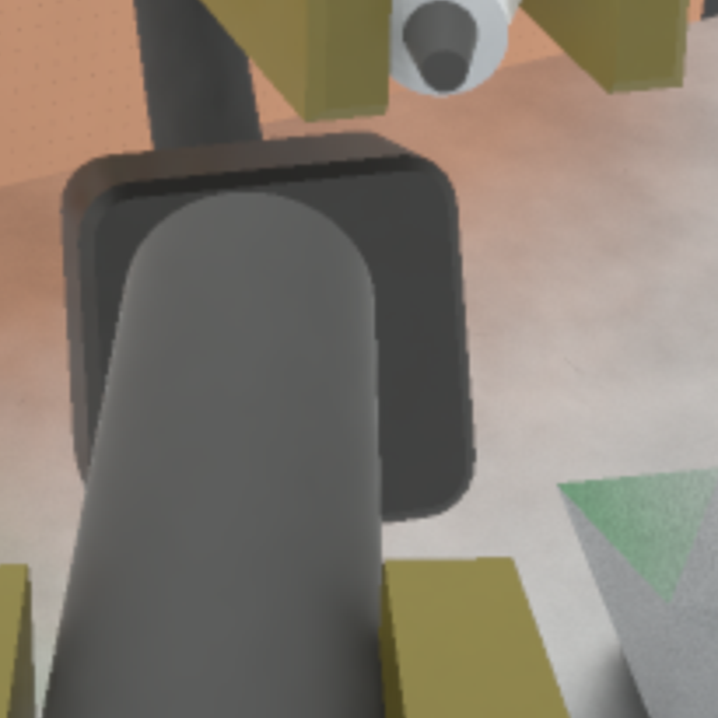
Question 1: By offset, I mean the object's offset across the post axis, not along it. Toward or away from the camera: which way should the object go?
Toward the camera
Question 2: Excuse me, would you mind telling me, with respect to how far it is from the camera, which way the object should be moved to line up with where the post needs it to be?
Nearer the camera
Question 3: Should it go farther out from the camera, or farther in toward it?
Farther in toward the camera, 8.3 mm.
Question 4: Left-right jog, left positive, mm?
-11.5 mm
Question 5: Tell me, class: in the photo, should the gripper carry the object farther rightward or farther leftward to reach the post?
It should carry it farther rightward.
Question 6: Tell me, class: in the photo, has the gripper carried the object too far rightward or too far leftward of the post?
It has carried it too far leftward.
